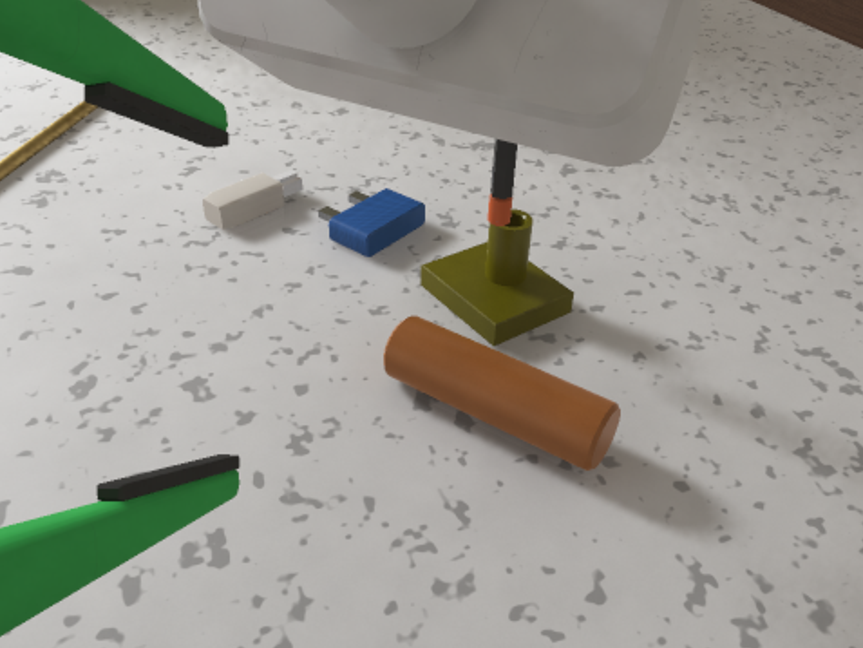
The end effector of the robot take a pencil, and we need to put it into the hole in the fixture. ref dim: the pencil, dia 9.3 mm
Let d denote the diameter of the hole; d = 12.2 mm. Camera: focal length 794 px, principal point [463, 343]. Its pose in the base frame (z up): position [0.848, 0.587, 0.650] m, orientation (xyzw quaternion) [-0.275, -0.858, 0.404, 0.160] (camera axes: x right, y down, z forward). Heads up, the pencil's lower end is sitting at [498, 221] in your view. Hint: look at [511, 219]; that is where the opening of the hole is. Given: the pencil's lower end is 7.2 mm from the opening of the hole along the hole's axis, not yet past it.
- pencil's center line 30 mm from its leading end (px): [505, 152]
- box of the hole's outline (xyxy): [497, 212, 525, 226]
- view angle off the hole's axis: 61°
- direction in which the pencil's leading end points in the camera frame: [-0.06, 0.79, 0.61]
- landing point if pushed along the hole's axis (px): [497, 237]

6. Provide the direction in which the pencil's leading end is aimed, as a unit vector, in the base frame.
[0.01, 0.01, -1.00]

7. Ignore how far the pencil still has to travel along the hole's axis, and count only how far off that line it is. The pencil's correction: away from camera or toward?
Away from the camera.

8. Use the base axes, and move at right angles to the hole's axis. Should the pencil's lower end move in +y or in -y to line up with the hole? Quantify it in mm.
-y, 8.4 mm

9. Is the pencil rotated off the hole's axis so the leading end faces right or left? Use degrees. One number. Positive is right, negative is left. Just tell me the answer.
0

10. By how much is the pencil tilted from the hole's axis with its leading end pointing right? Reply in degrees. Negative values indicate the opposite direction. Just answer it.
0

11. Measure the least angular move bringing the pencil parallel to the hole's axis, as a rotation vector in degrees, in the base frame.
[-1, 1, 0]

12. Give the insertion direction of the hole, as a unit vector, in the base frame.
[0.00, 0.00, -1.00]

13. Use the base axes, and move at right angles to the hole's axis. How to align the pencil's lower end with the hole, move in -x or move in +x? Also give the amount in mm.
-x, 14.6 mm
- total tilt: 1°
